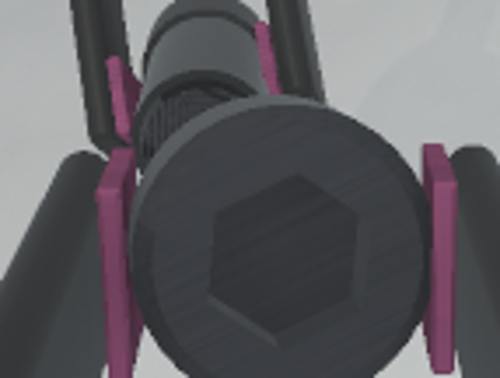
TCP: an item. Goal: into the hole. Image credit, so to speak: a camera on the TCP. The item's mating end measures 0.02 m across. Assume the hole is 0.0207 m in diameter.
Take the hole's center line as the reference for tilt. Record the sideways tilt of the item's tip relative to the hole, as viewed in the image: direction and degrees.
Left, 5.9°

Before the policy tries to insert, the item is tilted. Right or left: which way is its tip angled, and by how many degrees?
Left, 5.9 degrees

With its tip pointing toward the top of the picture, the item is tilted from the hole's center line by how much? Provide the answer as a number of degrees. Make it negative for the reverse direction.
-6.2
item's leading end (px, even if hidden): (204, 147)
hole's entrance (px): (204, 141)
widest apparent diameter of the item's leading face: 113 px
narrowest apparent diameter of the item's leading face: 111 px
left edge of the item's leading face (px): (147, 149)
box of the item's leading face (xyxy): [147, 91, 259, 203]
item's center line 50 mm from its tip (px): (238, 193)
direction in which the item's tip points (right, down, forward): [-0.19, -0.17, 0.97]
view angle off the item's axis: 8.4 degrees

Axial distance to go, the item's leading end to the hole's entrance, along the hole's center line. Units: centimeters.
Can't tell exactly when looking along the axis: about 0.00 to 2.10 cm. A side view would help.
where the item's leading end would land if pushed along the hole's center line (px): (204, 141)
